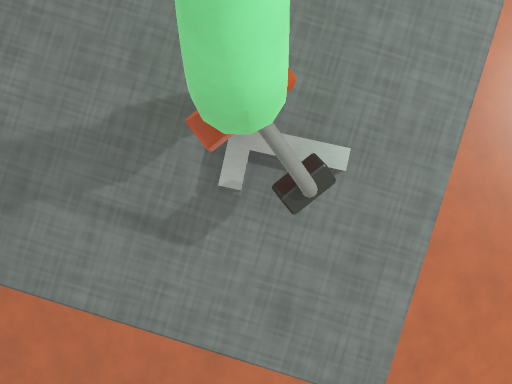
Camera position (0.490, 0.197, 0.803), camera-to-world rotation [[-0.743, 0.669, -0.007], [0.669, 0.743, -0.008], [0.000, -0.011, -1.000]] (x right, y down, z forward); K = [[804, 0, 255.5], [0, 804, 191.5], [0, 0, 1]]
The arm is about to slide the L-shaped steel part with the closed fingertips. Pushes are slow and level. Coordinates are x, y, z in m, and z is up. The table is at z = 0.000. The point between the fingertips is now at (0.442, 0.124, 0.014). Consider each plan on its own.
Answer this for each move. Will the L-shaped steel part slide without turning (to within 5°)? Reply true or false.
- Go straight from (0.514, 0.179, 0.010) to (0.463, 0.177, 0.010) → true
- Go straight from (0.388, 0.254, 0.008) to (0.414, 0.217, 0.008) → true
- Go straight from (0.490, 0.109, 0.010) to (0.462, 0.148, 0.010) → true
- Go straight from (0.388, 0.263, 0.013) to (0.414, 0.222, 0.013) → true
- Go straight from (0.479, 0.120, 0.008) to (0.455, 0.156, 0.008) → true
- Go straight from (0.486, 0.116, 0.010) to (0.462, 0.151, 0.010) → true
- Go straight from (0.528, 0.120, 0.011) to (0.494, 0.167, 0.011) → false
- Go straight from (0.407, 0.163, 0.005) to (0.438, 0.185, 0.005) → false
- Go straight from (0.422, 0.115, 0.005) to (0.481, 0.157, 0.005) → false
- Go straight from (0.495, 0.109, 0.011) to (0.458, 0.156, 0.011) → true
